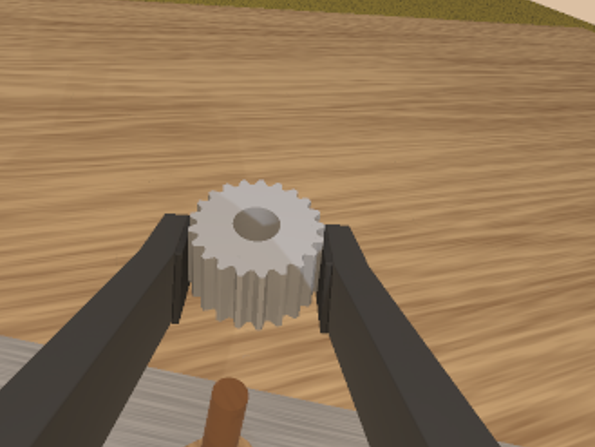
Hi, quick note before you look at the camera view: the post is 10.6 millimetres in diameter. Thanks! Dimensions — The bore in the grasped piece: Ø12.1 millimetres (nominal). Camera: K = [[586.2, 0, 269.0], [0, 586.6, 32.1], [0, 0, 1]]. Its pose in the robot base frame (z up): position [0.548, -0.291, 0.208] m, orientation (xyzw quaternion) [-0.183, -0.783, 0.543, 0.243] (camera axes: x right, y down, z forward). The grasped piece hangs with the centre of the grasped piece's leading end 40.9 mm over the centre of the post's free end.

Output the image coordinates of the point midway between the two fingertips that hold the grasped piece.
(255,250)
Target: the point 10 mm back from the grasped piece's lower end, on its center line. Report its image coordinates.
(255,244)
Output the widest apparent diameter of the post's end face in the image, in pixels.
37 px
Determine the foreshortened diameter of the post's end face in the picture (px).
32 px
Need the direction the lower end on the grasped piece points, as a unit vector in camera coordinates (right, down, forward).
[-0.05, 0.91, 0.42]
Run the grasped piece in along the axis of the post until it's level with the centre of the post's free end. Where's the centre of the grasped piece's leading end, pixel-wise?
(228,390)
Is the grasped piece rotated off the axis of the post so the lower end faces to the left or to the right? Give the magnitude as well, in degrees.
right, 6.3°
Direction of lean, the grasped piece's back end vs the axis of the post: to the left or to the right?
left
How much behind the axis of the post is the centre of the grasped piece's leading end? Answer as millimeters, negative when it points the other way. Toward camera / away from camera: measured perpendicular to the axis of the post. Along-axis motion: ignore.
0.7
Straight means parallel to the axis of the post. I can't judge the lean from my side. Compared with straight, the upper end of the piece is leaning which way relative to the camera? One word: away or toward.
toward
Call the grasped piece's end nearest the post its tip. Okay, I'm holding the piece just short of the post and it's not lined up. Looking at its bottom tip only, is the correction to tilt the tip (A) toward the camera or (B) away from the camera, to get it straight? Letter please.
A
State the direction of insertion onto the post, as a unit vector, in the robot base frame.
[0.00, 0.00, -1.00]
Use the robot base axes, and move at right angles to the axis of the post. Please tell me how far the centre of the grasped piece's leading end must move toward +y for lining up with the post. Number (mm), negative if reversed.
0.9
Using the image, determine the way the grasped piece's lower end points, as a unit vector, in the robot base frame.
[-0.18, -0.03, -0.98]
